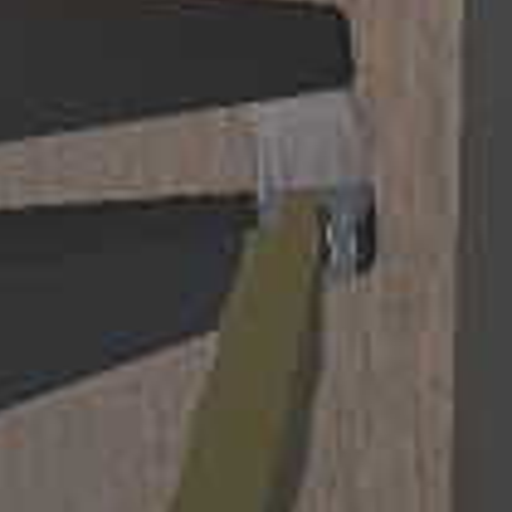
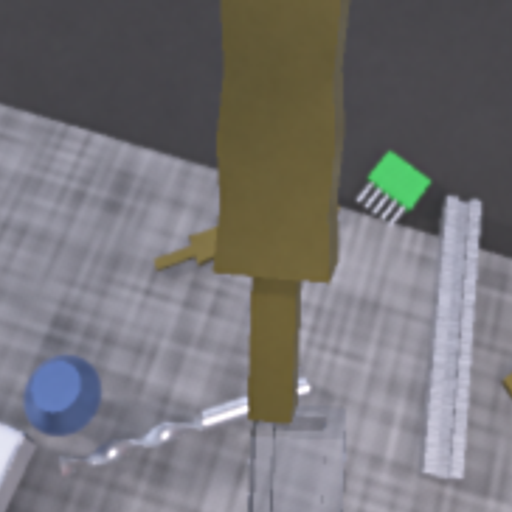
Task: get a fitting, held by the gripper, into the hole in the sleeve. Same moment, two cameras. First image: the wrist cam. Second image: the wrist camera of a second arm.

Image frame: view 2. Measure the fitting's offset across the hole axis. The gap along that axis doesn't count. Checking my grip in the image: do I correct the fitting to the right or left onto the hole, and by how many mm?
Right, 2.4 mm
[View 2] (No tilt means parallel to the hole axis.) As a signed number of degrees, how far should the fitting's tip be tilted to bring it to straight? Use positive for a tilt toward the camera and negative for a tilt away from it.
+7°
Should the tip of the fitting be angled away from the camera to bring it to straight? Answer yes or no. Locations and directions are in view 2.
no
